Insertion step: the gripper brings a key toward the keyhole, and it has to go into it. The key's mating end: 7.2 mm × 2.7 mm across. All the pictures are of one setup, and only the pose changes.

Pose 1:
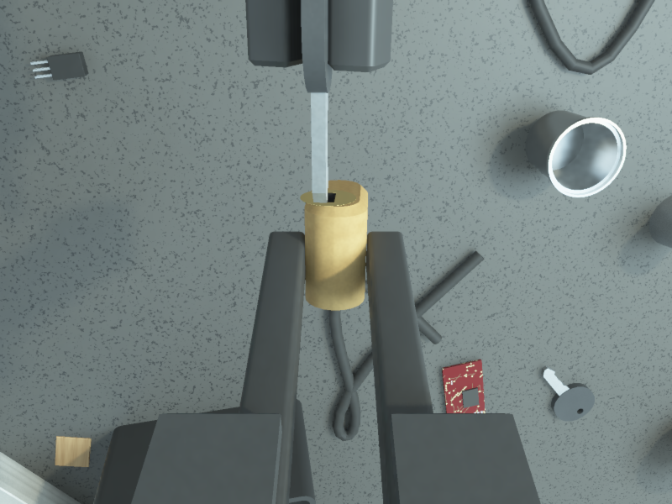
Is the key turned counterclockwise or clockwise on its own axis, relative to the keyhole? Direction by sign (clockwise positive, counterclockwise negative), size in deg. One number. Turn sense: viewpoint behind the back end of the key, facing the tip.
0
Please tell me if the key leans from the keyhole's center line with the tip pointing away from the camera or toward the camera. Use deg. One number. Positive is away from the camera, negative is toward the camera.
5
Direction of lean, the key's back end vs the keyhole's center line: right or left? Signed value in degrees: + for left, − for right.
1
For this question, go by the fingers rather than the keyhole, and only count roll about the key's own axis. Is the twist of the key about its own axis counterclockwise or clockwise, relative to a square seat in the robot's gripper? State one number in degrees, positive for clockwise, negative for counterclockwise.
-18
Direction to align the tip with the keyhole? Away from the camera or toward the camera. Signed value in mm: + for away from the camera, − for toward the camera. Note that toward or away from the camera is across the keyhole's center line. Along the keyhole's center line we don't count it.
17
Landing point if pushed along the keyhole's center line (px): [320, 222]

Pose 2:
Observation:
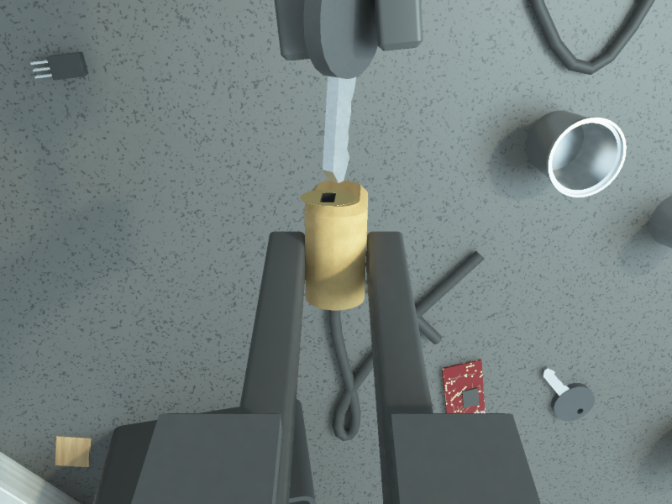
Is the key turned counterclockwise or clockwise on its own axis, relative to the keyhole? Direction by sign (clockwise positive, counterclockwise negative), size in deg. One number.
29
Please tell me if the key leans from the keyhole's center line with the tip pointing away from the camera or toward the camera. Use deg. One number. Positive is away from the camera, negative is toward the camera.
2
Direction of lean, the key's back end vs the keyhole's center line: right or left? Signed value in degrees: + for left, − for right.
-3
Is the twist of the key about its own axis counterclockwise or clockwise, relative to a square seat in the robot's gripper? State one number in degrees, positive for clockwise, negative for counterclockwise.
29
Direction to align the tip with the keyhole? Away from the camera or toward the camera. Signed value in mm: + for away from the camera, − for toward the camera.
6
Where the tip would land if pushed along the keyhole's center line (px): [335, 205]

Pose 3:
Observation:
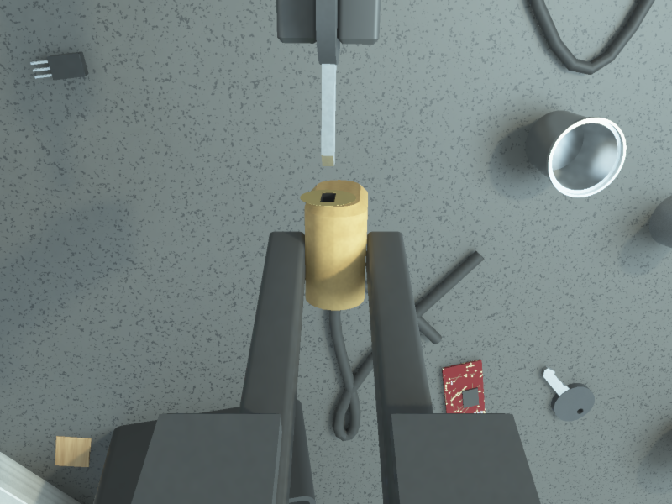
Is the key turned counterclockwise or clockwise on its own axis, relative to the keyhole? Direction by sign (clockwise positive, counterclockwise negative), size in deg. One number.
0
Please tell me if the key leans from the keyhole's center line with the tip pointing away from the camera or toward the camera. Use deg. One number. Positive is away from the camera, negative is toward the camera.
0
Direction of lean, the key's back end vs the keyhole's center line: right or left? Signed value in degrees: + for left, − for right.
0
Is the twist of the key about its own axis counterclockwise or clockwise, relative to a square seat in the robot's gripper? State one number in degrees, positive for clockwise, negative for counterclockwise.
0
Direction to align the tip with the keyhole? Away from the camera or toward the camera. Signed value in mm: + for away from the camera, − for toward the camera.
0
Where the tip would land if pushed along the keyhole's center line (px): [328, 197]

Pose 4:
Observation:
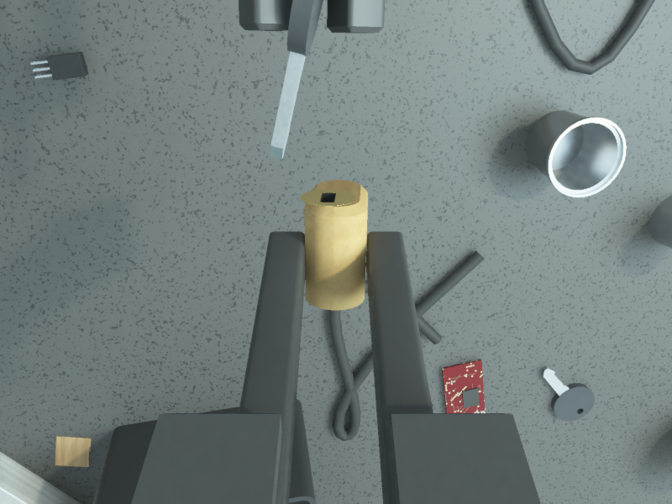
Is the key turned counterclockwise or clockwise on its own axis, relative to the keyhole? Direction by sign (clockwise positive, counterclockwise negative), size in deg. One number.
-1
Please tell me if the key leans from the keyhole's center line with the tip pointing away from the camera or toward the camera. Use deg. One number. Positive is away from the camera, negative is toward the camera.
2
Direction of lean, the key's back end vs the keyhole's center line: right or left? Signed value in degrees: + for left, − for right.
-13
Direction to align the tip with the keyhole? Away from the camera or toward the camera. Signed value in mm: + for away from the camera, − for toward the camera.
5
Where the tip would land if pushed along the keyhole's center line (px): [277, 204]

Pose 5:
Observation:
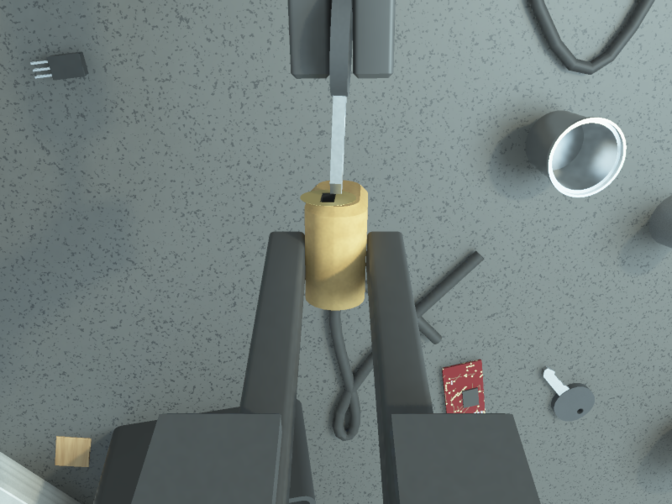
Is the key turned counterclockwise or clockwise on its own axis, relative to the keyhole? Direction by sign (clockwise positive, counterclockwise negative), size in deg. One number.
0
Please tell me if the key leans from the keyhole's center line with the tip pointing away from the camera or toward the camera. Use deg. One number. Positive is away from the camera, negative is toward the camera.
-2
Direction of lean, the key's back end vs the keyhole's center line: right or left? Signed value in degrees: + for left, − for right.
-2
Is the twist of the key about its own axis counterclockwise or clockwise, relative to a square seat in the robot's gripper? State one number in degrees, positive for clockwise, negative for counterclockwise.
0
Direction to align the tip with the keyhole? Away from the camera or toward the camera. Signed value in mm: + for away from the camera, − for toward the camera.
-1
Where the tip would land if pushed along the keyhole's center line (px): [336, 196]

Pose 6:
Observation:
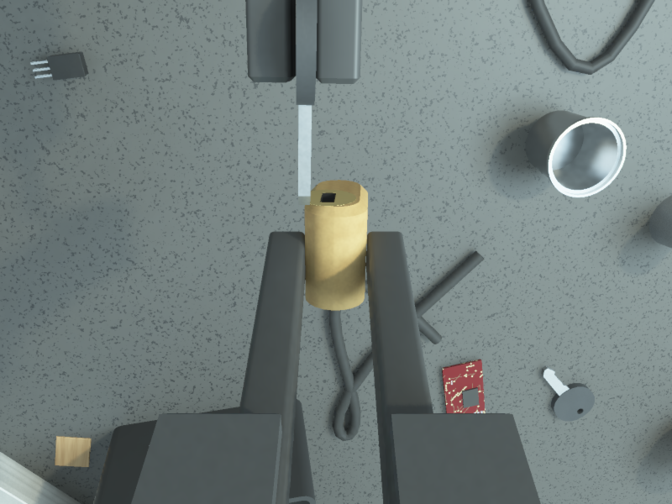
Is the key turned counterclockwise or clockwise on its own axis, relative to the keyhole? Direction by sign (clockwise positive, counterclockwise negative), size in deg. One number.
-7
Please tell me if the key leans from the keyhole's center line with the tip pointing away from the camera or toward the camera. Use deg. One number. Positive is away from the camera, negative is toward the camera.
2
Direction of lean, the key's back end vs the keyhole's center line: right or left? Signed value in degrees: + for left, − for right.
-1
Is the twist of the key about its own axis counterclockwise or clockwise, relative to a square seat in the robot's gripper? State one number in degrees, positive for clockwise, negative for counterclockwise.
-7
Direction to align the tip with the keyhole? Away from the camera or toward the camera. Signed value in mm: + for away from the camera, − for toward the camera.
6
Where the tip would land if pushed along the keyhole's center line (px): [303, 205]

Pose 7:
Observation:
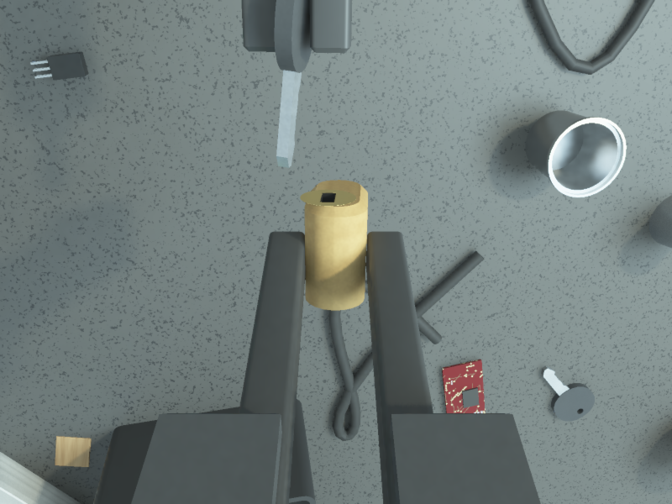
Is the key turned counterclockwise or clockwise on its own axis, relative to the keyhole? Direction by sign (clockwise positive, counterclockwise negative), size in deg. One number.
6
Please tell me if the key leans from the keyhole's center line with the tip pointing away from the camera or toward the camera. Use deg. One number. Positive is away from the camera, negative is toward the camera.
1
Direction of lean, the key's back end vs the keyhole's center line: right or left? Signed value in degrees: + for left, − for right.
-6
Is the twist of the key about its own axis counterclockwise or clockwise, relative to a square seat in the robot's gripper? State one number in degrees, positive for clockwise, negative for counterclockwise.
6
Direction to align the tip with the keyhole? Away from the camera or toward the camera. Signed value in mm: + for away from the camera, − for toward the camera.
-7
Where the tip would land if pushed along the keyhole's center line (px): [285, 189]

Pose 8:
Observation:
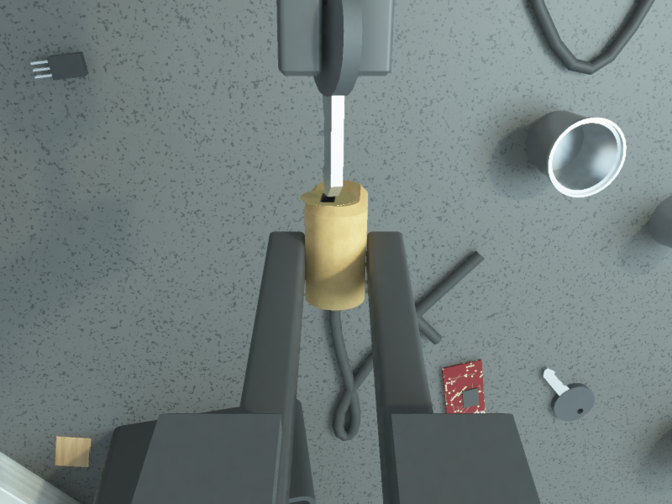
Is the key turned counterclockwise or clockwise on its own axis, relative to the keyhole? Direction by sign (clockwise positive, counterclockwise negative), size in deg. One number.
-21
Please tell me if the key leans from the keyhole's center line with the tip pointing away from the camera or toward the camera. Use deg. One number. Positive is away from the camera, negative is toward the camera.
0
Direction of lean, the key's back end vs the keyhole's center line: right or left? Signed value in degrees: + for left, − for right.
0
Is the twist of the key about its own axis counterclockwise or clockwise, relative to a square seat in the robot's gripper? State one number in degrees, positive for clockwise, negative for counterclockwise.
-11
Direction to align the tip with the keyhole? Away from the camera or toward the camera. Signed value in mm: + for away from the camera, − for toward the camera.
4
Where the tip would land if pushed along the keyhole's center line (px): [331, 202]
